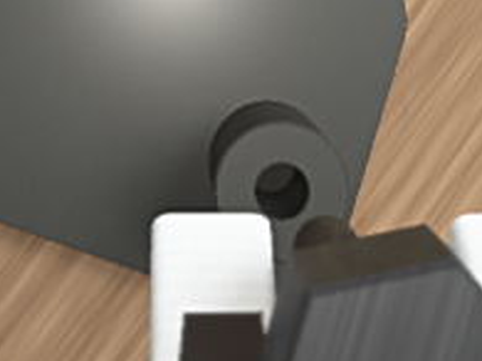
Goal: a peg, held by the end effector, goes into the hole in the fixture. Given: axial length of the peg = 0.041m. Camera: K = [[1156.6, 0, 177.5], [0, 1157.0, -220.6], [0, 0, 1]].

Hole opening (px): x=281, y=191
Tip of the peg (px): x=325, y=249
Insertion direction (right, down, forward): [0.00, 0.15, 0.99]
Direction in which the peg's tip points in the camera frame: [0.00, 0.16, 0.99]
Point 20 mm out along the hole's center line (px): x=298, y=226
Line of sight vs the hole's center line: 12 degrees

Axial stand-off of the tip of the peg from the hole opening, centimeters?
Unclear when looking along the axis: about 4.10 to 5.90 cm. A look from the side would help.

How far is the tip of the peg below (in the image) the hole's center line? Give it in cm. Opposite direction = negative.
-0.33

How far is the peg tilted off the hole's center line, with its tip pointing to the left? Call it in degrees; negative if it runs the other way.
0
